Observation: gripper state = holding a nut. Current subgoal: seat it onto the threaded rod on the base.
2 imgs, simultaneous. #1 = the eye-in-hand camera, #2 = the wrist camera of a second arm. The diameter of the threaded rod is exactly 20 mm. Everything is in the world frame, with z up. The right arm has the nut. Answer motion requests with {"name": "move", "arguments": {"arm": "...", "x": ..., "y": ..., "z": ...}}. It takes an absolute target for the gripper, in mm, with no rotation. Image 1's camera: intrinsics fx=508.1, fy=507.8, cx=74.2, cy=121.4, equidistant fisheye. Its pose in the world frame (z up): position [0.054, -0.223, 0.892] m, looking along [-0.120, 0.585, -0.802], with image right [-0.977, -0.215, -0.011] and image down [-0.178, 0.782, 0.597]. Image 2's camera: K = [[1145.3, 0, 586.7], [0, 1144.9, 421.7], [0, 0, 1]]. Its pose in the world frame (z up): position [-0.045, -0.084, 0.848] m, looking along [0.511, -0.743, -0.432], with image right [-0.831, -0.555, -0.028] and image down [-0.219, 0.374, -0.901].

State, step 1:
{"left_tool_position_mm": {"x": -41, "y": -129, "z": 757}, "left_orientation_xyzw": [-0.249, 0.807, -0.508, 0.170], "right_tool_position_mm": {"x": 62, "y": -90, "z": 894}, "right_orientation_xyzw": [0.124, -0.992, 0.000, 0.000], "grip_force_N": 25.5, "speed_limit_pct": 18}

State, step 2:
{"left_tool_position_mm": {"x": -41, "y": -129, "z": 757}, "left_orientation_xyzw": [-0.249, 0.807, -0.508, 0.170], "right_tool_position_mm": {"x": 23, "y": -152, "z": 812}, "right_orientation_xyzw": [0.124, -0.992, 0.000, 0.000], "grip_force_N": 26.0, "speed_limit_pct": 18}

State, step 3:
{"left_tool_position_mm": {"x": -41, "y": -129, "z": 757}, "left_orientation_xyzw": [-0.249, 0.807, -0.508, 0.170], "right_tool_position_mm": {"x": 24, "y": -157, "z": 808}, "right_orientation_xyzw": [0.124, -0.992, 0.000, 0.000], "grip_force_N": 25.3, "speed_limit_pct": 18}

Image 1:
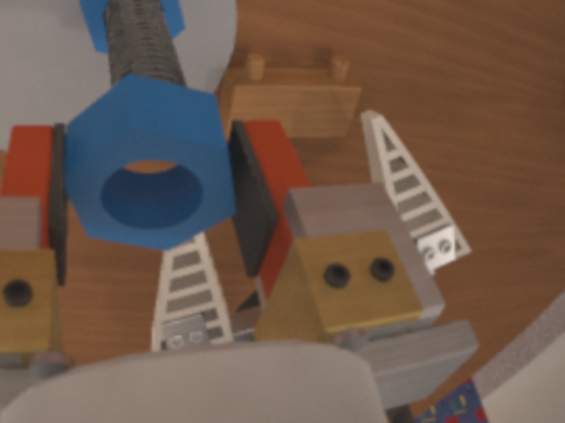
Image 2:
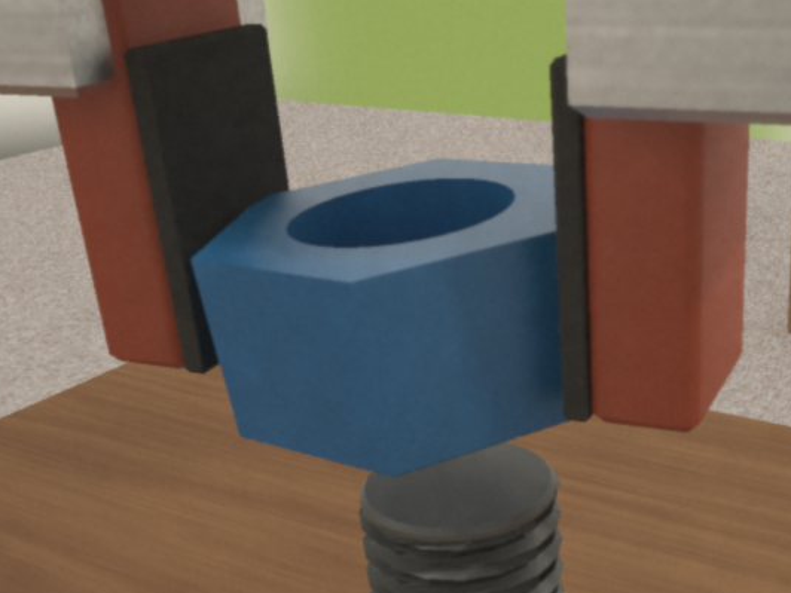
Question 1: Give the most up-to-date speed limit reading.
18%
